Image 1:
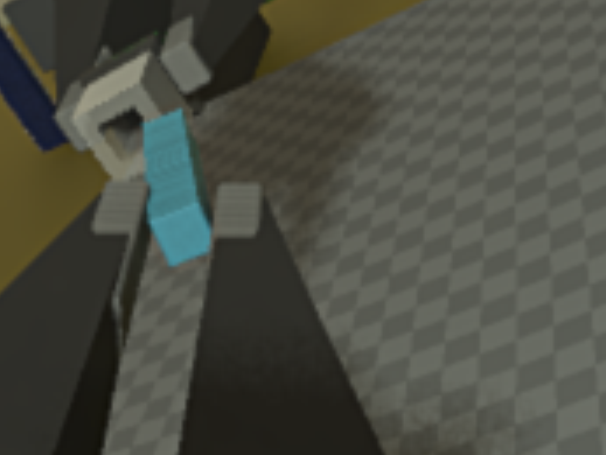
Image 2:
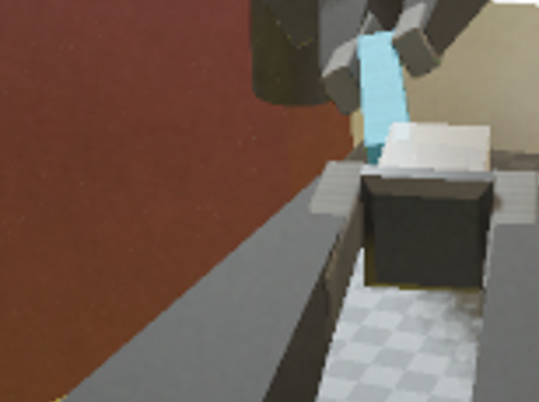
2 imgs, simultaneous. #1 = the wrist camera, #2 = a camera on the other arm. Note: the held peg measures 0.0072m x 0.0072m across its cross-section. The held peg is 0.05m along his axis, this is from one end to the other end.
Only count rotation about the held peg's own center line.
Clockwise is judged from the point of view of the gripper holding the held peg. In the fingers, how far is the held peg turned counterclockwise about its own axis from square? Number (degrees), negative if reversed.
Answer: 21.8
